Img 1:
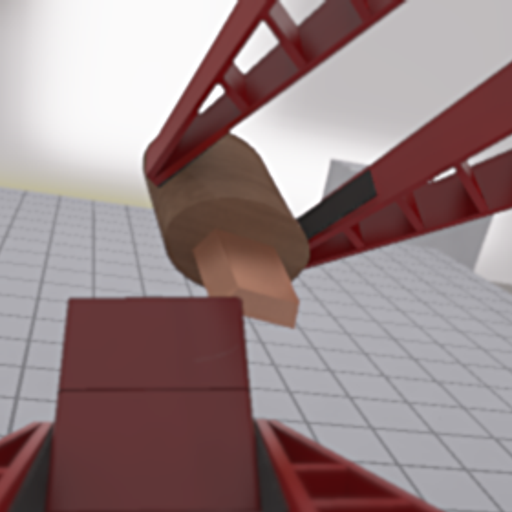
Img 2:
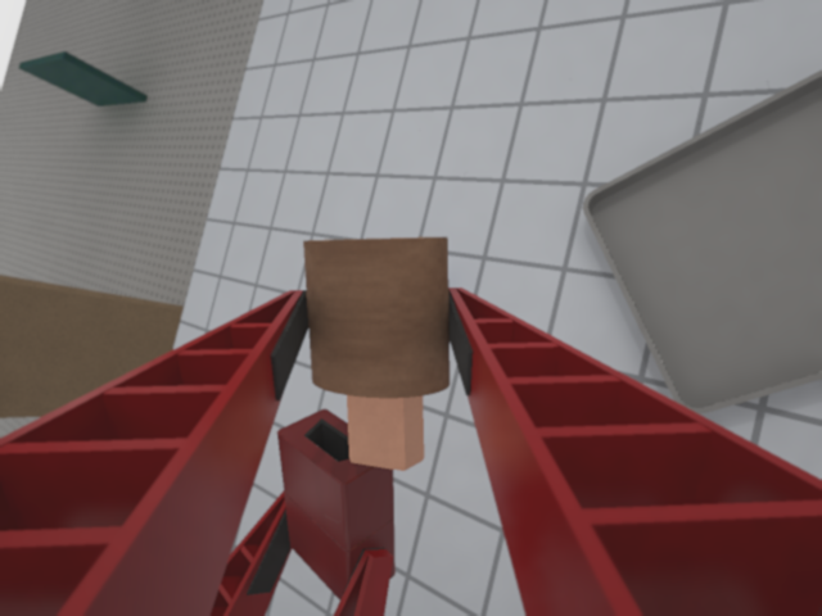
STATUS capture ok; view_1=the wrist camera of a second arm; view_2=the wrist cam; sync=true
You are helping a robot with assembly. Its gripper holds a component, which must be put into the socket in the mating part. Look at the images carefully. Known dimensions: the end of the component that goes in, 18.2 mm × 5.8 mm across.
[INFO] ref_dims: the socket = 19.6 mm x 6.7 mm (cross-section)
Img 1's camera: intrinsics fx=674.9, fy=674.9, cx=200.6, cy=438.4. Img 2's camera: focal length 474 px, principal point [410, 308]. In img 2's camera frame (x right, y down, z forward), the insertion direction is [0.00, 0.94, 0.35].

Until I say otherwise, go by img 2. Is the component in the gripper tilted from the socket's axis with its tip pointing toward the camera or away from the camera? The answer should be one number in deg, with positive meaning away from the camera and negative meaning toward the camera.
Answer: -11.8
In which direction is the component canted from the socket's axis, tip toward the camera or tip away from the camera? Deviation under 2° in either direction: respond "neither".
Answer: toward
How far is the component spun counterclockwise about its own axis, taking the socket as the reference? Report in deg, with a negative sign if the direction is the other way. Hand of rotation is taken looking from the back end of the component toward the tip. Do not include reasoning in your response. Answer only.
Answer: 24.2
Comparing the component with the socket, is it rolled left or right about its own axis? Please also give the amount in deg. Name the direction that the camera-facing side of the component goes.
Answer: right, 24.2°
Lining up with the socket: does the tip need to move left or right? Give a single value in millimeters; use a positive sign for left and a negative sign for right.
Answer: 12
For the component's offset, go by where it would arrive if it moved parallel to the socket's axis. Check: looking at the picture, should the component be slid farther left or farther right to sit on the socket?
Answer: Farther left
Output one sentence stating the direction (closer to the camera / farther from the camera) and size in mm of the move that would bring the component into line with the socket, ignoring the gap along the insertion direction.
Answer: Move it 16 mm farther from the camera.
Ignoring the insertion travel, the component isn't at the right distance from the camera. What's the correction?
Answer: Move it farther from the camera.
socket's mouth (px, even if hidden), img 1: [156, 328]
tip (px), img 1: [262, 308]
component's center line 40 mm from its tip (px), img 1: [216, 196]
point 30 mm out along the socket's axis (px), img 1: [157, 219]
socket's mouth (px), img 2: [333, 441]
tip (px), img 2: [382, 461]
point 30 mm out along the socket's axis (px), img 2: [325, 334]
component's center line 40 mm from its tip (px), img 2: [375, 285]
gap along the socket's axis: 5 mm
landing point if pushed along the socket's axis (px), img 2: [382, 478]
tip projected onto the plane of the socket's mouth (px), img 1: [265, 327]
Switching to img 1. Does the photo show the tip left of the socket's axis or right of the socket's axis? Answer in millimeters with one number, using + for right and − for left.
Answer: 19
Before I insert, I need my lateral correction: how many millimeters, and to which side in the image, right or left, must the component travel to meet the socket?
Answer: 19 mm, left
